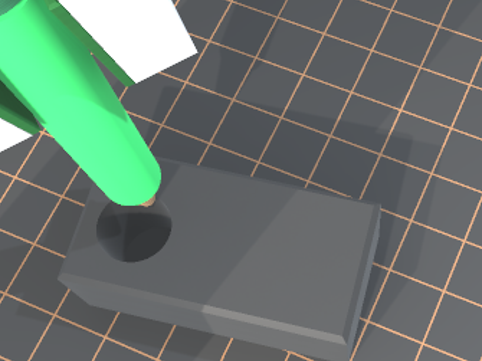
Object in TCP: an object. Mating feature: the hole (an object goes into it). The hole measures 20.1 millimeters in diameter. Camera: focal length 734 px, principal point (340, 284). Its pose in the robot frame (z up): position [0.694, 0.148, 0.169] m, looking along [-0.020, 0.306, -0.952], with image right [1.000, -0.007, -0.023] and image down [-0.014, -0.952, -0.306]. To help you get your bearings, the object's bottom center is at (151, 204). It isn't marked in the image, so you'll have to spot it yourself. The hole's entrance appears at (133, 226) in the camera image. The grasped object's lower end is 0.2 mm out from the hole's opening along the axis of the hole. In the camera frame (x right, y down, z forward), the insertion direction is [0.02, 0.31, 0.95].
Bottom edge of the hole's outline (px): (130, 262)
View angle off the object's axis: 21°
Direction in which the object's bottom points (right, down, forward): [-0.03, 0.19, 0.98]
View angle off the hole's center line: 28°
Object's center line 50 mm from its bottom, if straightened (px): (85, 102)
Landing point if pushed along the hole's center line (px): (151, 205)
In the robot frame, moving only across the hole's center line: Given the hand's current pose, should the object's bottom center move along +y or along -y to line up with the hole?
-y
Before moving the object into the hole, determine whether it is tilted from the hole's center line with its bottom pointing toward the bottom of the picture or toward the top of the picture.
Up
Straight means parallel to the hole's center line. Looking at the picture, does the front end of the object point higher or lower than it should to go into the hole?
higher
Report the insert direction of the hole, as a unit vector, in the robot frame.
[0.00, 0.00, -1.00]
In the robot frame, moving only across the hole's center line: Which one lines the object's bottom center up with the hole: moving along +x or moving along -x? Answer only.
-x
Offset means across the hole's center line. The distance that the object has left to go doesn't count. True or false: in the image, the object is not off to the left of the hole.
True
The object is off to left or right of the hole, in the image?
Right
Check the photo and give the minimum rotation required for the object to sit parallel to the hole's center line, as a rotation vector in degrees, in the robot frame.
[-7, -3, 0]
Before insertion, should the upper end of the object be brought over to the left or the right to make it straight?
left
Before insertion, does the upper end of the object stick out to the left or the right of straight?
right
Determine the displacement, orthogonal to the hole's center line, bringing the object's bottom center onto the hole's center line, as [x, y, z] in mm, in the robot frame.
[-4.3, -6.1, 0.0]
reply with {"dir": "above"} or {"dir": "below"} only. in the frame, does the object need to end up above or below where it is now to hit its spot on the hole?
{"dir": "below"}
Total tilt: 8°
